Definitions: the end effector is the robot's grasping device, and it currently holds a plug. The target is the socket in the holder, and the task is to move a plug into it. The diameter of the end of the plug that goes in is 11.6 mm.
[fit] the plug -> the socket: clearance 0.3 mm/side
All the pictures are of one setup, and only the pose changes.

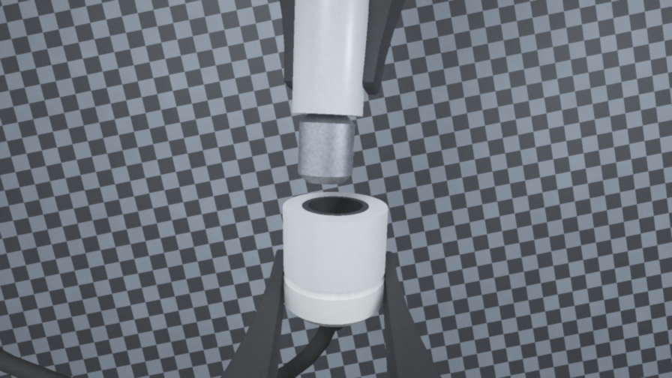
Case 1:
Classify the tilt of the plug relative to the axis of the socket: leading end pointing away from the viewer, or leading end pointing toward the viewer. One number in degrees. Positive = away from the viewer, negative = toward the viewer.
-5
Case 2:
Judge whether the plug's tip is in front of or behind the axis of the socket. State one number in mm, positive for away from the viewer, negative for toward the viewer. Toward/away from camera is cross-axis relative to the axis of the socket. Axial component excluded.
-1.8
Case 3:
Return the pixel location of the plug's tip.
[324, 181]
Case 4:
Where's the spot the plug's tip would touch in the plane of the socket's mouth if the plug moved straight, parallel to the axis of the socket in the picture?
[324, 207]

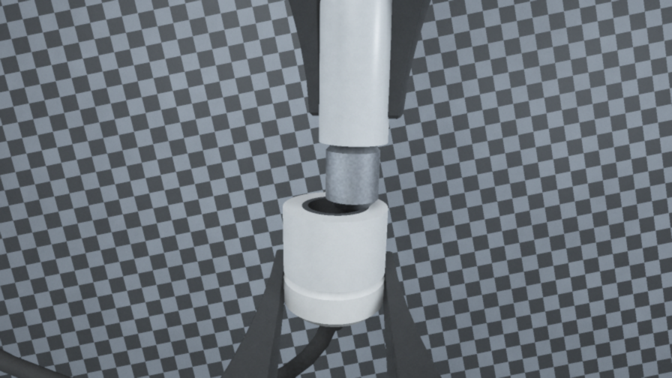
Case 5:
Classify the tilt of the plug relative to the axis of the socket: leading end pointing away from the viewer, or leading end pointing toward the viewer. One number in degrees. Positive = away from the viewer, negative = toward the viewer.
0
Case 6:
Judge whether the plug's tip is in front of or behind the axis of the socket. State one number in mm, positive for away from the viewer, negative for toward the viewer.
0.3
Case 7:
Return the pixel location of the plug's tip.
[351, 204]
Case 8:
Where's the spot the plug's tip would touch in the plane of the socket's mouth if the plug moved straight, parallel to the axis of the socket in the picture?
[351, 205]

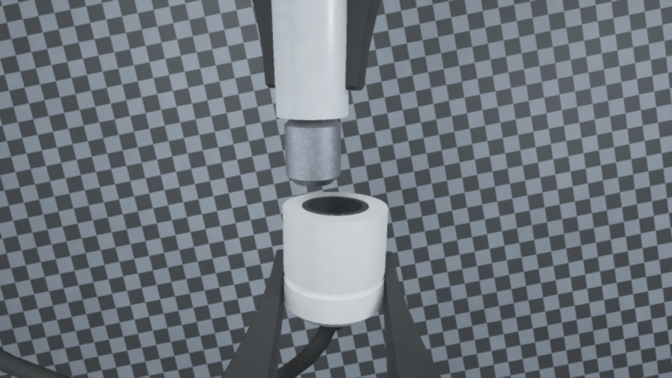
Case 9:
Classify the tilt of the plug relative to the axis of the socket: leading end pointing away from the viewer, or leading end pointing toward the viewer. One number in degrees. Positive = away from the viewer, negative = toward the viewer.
2
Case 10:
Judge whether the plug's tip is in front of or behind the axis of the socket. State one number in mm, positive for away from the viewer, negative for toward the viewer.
-1.1
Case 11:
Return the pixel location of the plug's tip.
[313, 181]
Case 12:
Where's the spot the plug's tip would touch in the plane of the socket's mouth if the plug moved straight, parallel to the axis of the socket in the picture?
[313, 206]

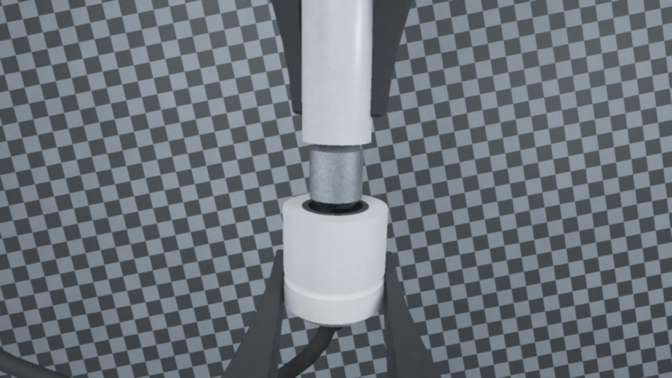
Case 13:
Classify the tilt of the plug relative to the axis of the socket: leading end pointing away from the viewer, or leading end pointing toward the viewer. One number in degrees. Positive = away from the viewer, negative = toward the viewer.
0
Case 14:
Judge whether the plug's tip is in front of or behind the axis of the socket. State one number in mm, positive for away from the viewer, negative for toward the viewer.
0.0
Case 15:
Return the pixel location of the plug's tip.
[335, 203]
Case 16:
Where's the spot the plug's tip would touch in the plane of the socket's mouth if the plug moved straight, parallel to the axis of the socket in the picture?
[335, 205]

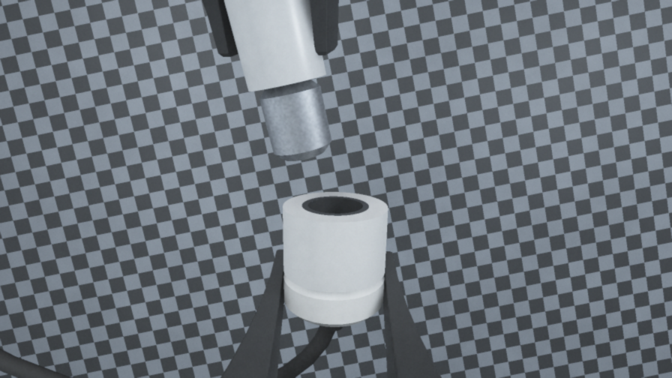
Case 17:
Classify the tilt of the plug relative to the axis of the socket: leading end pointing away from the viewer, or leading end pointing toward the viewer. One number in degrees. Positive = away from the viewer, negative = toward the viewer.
4
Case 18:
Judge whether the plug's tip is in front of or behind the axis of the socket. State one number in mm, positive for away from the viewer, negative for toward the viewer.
-6.8
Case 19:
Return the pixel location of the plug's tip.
[304, 154]
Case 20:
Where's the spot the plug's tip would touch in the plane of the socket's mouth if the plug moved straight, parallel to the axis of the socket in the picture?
[304, 214]

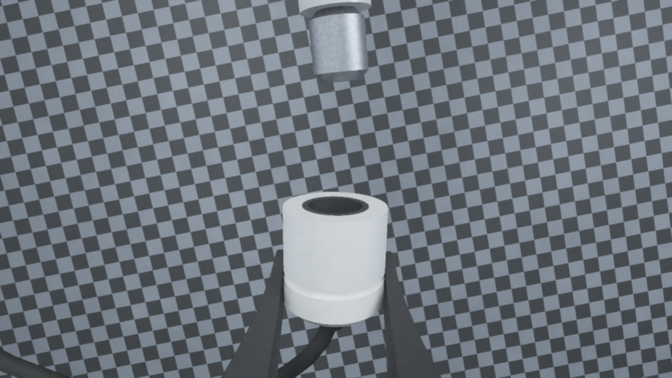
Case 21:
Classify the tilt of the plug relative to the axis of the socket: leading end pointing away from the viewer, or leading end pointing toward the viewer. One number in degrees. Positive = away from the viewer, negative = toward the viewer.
0
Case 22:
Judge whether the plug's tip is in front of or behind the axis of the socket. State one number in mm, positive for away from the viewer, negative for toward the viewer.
3.2
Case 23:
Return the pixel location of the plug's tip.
[342, 81]
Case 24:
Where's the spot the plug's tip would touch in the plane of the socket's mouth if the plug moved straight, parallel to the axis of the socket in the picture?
[339, 201]
